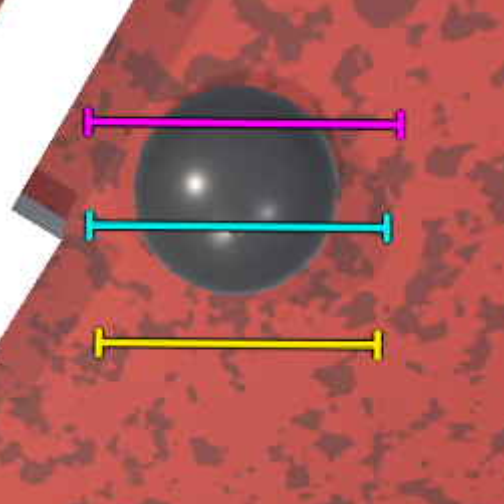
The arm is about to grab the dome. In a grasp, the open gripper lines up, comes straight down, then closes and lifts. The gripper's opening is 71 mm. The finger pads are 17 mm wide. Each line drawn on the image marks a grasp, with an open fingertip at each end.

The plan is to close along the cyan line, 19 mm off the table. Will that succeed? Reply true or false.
false
